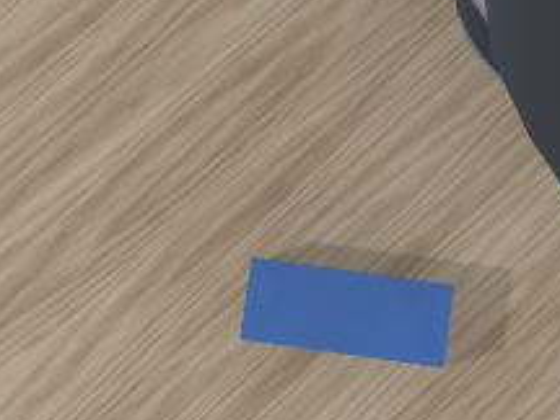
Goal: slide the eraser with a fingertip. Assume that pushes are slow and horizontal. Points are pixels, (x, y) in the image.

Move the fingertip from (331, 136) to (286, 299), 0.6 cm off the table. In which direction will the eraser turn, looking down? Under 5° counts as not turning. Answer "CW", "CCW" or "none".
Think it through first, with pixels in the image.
In the image, it goes mostly down.
The center of mass is at (347, 312).
The push's line passes left of the center of mass.
Pushing down, left of the center of mass, turns it counterclockwise.
Answer: CCW
